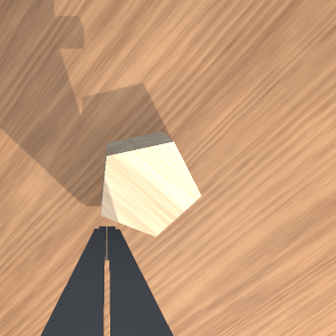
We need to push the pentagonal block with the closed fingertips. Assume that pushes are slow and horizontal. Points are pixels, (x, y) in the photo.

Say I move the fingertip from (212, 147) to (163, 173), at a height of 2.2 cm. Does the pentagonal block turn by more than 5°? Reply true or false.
false
